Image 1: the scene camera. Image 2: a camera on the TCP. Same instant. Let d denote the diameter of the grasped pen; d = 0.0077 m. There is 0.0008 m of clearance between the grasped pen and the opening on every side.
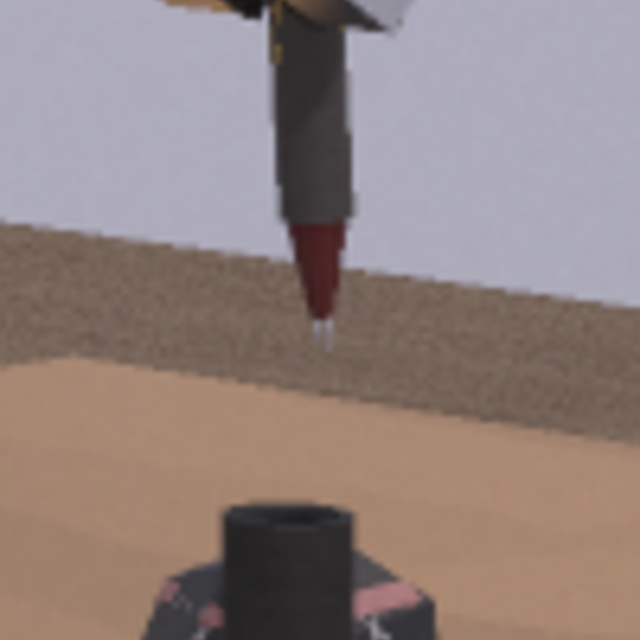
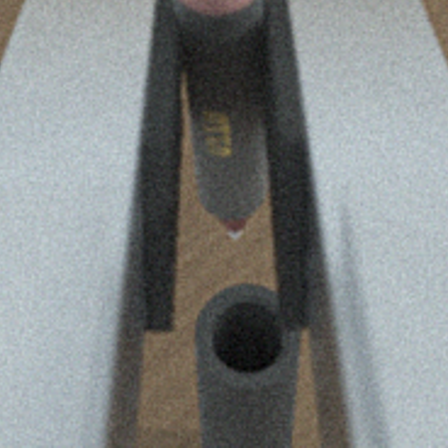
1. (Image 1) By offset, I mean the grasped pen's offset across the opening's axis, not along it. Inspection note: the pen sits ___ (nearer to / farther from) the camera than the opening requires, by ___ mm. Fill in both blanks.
Farther from, 4.9 mm
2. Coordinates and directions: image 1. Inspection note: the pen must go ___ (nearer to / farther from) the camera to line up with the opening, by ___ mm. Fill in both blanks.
Nearer to, 4.9 mm
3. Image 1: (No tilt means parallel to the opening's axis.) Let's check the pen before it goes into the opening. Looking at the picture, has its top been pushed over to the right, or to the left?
Left
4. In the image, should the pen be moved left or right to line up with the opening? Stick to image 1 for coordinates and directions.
Left
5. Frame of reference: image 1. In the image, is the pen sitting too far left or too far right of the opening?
Right
